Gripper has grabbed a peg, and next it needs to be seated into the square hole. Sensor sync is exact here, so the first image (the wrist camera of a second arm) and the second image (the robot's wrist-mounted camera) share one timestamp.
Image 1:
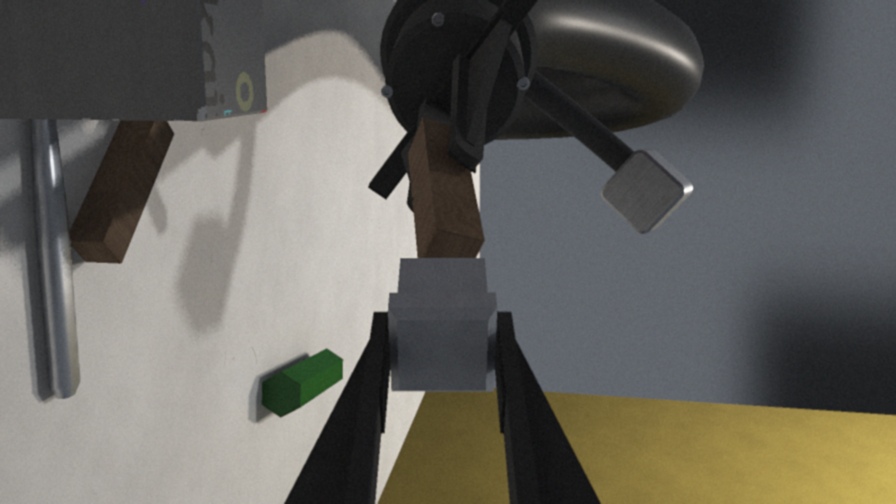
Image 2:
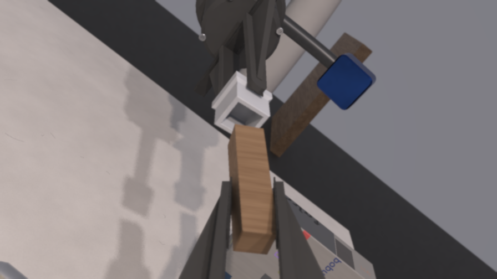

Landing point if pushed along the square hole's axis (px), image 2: [244, 117]
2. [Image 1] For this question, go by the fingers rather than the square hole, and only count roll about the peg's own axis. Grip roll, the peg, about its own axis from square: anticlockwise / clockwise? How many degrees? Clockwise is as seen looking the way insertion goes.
Clockwise, 16°
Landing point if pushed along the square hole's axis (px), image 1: [452, 292]
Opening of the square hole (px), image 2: [242, 120]
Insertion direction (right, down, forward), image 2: [-0.01, -0.56, 0.83]
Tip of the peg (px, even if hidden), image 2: [245, 136]
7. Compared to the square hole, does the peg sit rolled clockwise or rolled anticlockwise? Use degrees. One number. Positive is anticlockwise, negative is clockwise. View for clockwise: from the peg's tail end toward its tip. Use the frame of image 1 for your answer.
21
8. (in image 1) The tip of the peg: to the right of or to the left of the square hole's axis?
Right
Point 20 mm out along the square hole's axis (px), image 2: [242, 144]
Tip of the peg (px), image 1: [451, 255]
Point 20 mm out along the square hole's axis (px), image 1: [442, 248]
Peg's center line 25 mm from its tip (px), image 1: [443, 199]
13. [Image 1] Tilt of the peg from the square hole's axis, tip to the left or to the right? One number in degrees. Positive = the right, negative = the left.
4
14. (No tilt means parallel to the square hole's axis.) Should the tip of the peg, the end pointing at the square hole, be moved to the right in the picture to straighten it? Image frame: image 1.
No
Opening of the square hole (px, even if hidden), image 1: [442, 292]
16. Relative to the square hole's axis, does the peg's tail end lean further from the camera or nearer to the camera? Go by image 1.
Nearer
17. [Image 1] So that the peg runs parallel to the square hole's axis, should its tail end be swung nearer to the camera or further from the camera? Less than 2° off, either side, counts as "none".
Further
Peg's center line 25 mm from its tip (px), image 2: [249, 177]
